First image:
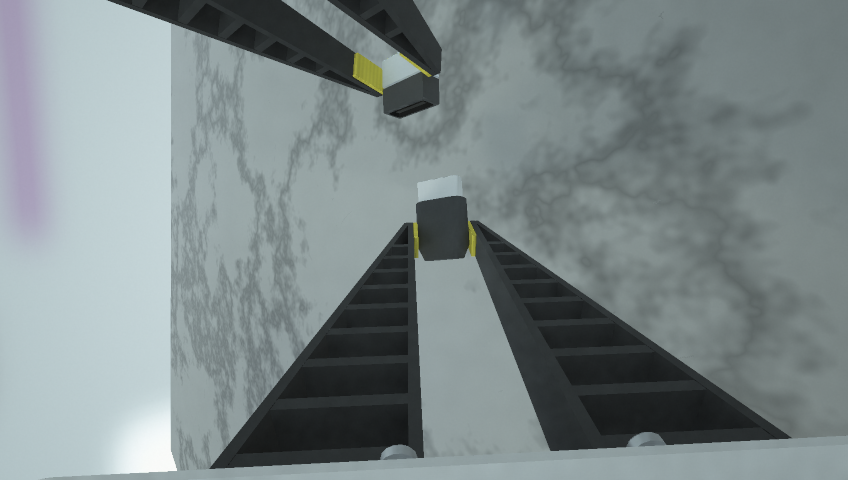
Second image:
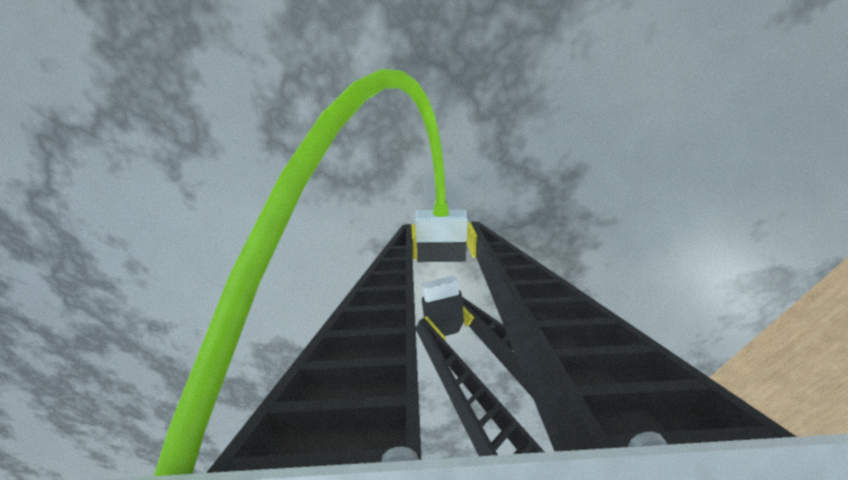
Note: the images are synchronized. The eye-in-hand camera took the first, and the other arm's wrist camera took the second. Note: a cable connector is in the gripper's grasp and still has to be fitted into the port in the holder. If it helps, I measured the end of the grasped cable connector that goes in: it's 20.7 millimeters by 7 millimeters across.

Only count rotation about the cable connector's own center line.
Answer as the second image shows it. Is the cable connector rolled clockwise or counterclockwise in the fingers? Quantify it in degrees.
Clockwise, 29.4 degrees
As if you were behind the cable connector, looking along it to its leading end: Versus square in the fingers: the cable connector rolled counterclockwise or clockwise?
Counterclockwise
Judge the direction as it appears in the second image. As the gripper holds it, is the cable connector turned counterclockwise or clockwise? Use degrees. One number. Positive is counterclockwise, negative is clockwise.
-29.4
